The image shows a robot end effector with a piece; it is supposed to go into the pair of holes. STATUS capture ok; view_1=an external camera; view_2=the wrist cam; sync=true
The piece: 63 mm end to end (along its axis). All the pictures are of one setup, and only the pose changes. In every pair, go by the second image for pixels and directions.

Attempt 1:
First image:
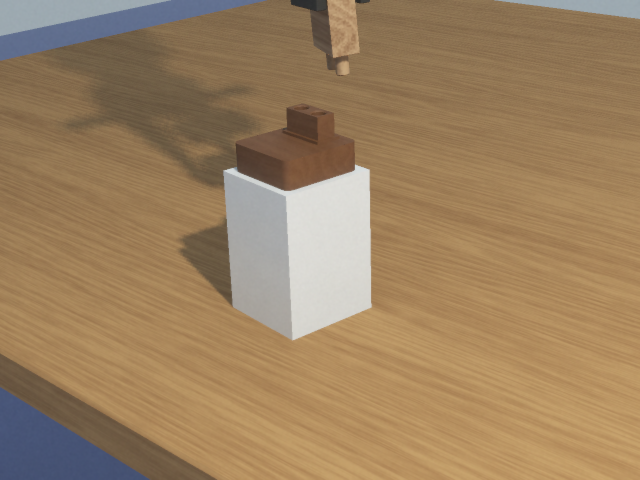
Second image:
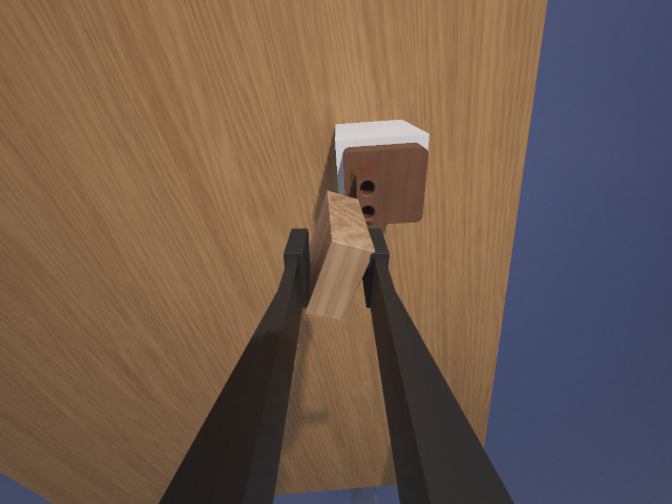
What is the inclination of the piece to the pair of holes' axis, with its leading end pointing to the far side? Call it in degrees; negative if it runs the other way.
-2.8
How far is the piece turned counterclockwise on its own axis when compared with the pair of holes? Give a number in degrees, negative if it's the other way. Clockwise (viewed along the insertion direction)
-21.9
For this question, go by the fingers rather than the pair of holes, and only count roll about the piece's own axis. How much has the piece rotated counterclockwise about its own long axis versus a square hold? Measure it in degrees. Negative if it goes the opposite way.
-18.2
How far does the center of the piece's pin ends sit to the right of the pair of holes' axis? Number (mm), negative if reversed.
-23

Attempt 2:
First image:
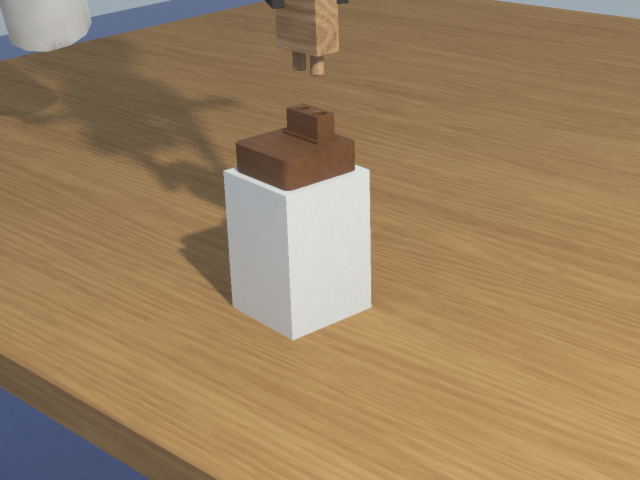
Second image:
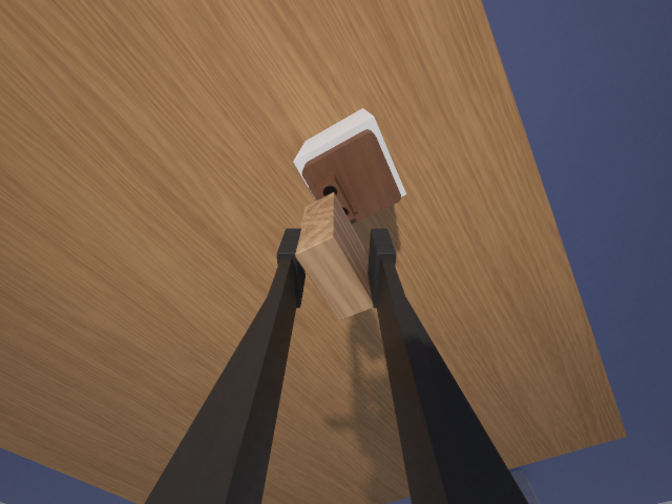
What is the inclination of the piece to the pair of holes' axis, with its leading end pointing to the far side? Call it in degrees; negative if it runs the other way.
0.0
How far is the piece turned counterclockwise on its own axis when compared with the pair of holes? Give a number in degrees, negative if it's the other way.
0.0
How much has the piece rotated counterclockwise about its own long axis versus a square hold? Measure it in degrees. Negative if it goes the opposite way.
27.7
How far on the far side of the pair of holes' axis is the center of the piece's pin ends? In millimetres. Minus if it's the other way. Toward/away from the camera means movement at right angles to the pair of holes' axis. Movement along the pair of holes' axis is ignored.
0
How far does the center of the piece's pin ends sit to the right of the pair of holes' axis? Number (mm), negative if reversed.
0
